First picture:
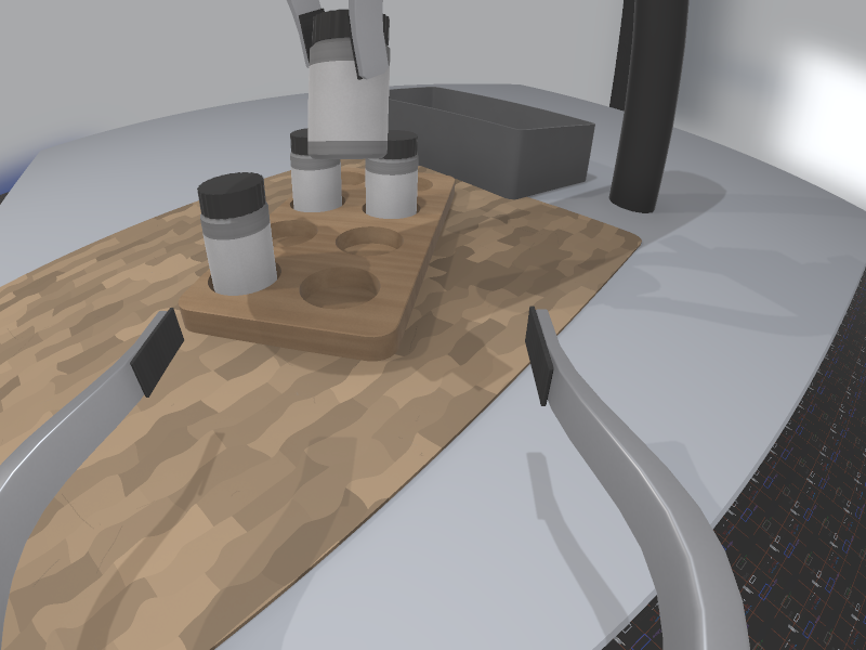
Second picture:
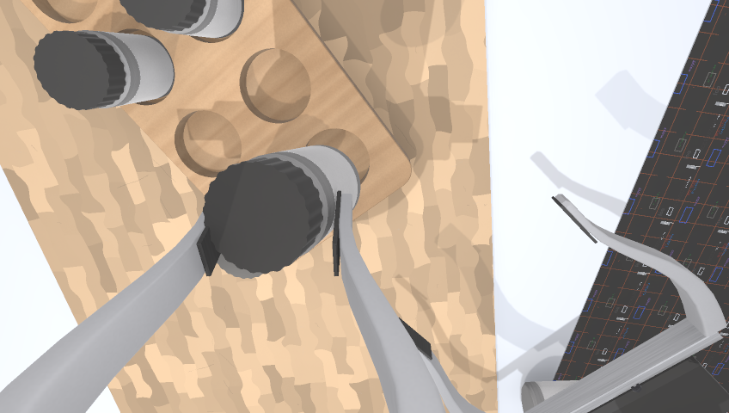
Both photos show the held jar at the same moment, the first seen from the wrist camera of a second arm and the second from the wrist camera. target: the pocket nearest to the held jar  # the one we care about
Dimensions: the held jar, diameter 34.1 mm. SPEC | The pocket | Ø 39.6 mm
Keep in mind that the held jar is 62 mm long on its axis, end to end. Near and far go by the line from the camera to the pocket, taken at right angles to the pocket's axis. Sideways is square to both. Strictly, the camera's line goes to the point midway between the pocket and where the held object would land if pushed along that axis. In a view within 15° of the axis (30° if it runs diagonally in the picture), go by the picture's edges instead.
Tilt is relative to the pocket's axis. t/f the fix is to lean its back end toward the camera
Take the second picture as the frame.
false

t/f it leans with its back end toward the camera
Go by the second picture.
true

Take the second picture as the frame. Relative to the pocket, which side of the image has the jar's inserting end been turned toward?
Right

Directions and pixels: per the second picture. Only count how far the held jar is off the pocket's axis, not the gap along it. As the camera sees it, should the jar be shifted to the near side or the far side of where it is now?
the far side
